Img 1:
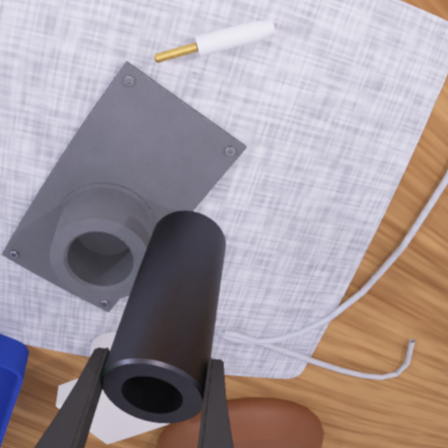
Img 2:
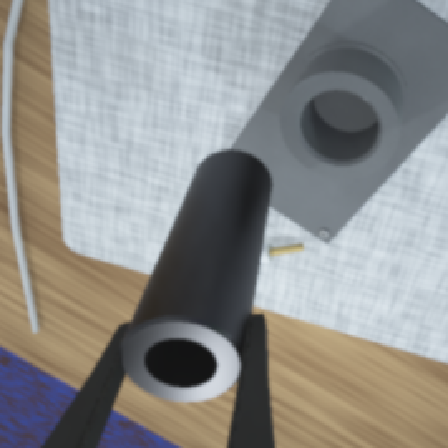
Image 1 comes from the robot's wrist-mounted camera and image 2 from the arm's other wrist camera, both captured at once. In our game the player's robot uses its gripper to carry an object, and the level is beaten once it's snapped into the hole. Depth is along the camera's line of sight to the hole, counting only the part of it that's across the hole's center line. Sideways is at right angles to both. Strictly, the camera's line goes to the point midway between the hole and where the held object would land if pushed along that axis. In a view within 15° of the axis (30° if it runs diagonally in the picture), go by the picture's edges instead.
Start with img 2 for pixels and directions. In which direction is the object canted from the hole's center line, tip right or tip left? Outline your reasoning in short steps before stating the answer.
Tip at (233, 183)
50 mm back along its center line: (203, 286)
If it were straight, that would be at (169, 285)
The difference has a component of 31.1 px right
At about 3.61 px/mm, that's 31.1 / 3.61 = 8.6 mm
Its tail end leans asin(8.6 / 50) = 10° that way, so its tip points left
Answer: left
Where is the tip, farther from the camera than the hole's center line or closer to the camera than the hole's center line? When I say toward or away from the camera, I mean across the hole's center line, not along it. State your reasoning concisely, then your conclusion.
Img 2: tip at (233, 183), hole at (338, 128)
Img 1: tip at (188, 242), hole at (99, 262)
Let g be the gap along the axis, d the offset away from img 2's camera, and s the offset to the right in img 2
s ≈ -25.3 mm
In img 2 it looks 32.1 mm out along the axis: 0.49 g + 0.86 d + 0.13 s = 32.1
In img 1 it looks -13.7 mm out along the axis: 0.62 g - 0.76 d - 0.18 s = -13.7
Solving: g = 12.4 mm, d = 34.1 mm
Answer: farther
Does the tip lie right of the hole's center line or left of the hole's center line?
left
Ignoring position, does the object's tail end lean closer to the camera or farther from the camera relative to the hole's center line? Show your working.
If it were straight, the object would be seen about 40° from end-on
It's seen about 35° from end-on
Its tail end leans 40 - 35 = 5° closer to the camera, so its tip points farther from the camera
Answer: closer
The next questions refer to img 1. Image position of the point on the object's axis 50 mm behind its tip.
(165, 335)
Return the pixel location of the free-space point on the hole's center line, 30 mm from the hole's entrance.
(92, 310)
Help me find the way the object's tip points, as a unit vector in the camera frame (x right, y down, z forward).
[-0.02, -0.41, 0.91]
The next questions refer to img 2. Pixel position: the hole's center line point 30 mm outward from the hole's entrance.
(322, 173)
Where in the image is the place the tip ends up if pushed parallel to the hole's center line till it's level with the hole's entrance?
(244, 165)
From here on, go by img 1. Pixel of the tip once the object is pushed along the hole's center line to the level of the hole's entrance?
(187, 225)
